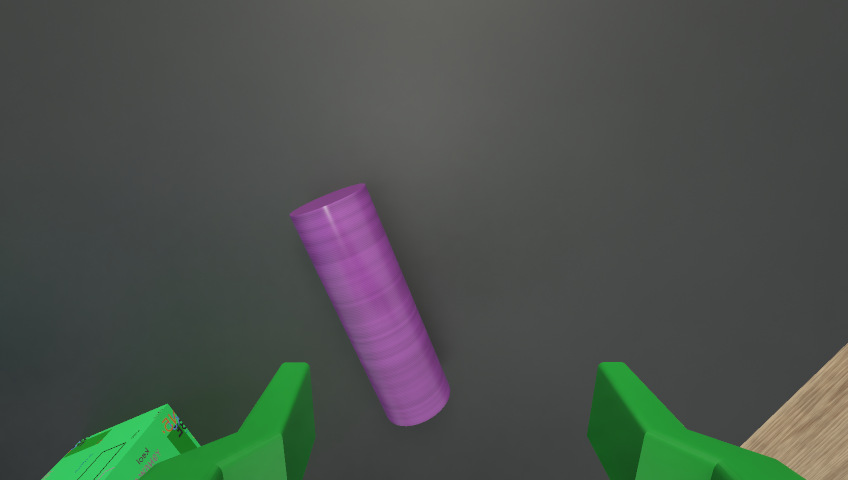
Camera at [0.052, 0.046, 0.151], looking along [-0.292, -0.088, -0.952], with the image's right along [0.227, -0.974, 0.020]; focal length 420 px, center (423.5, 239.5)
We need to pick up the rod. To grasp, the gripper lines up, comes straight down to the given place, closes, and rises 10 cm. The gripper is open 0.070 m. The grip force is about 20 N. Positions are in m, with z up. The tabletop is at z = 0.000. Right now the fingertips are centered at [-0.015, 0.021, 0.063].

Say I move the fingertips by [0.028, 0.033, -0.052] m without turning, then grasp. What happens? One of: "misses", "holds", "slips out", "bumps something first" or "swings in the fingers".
holds

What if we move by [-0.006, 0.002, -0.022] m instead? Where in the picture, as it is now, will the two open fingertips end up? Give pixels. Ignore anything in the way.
[319, 370] and [549, 370]

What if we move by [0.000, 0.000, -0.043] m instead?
[341, 318] and [542, 318]

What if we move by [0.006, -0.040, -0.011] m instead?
[467, 381] and [715, 381]
